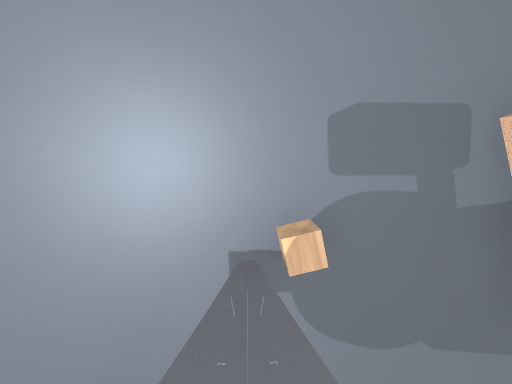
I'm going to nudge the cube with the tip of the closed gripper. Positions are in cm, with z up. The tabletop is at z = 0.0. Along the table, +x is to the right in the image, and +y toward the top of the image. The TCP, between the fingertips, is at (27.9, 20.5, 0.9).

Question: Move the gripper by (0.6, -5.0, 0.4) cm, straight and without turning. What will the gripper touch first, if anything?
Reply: Nothing

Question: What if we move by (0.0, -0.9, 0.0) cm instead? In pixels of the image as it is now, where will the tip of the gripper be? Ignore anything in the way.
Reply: (247, 277)

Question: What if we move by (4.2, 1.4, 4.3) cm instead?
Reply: (355, 278)
